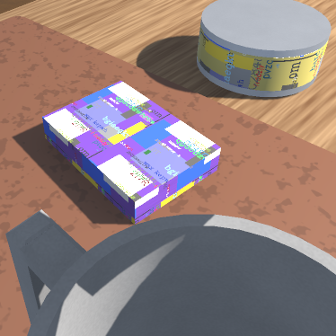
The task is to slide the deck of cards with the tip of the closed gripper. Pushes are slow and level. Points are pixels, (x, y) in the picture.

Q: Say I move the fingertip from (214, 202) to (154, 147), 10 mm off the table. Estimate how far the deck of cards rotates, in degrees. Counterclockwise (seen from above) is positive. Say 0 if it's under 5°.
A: 18
